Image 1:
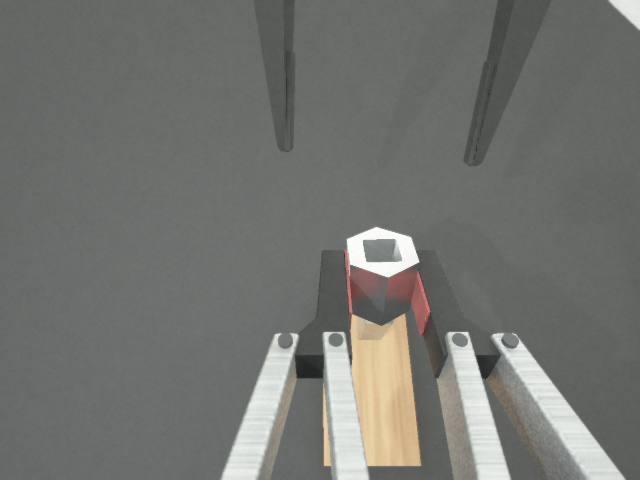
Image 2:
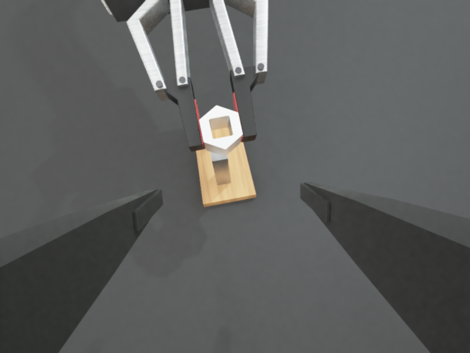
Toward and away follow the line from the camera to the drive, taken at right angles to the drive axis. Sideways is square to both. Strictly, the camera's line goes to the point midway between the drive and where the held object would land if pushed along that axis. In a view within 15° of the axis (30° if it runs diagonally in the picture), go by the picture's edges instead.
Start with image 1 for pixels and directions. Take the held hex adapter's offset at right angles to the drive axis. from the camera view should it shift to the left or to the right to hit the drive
to the right
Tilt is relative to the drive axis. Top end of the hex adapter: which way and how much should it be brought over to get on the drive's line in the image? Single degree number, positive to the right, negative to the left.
13.0°
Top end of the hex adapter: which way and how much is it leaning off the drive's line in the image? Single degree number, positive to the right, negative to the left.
-13.0°
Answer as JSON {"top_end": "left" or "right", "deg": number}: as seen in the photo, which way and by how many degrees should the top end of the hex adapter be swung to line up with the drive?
{"top_end": "right", "deg": 13.0}
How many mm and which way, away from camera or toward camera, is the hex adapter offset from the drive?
2 mm toward the camera.
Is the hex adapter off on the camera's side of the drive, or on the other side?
the camera's side
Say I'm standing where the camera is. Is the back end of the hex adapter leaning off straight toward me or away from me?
Away
